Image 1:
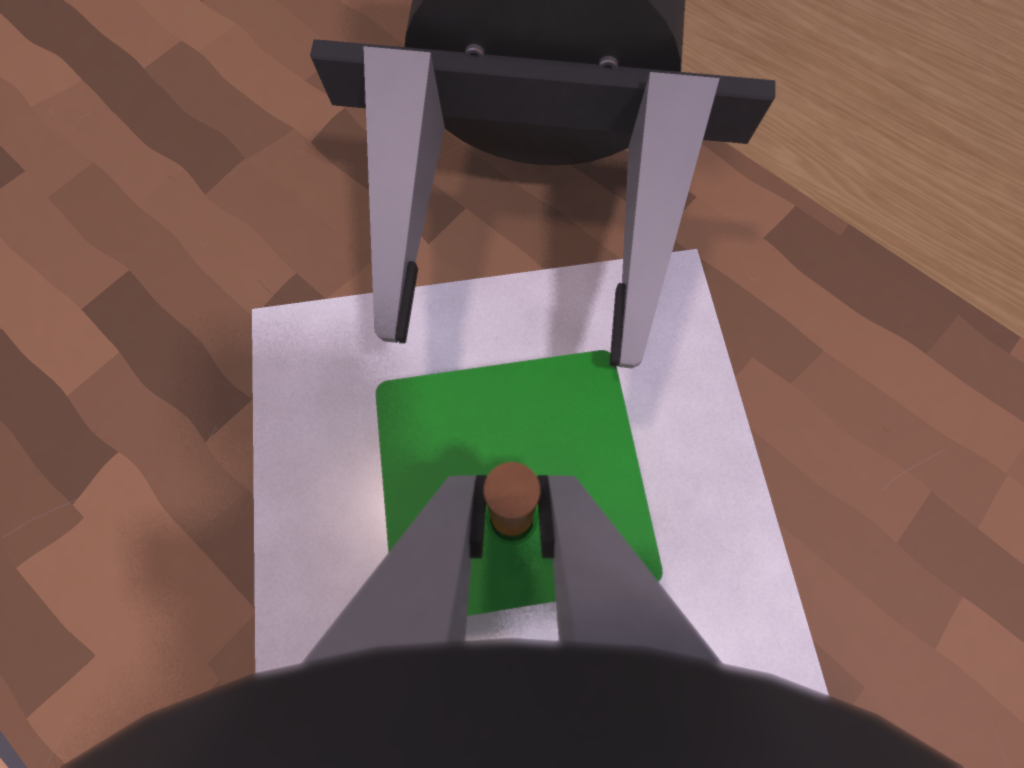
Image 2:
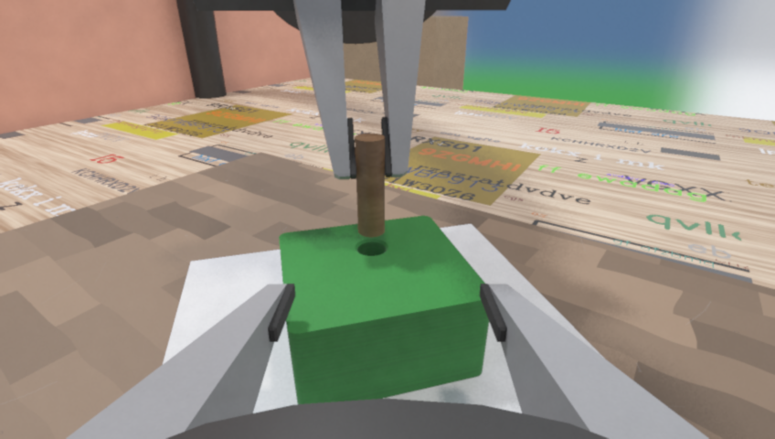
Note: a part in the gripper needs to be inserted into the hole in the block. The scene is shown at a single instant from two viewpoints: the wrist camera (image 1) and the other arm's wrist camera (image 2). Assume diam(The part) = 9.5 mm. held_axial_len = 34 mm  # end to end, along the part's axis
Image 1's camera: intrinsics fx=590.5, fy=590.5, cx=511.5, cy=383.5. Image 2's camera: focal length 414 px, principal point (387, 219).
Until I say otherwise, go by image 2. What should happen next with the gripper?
It's lined up and straight, so slide it straight in.
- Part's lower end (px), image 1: (511, 513)
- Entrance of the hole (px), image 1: (512, 518)
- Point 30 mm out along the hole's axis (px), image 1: (512, 499)
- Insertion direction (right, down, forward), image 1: [0.00, 0.33, 0.94]
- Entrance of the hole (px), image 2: (371, 247)
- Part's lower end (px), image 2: (371, 230)
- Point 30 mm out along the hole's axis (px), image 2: (370, 168)
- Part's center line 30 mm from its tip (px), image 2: (369, 148)
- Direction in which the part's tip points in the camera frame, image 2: [0.00, 0.89, 0.45]
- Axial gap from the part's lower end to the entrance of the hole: 6.8 mm
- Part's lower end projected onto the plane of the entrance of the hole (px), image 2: (371, 247)
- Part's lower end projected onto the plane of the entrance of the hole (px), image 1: (511, 517)
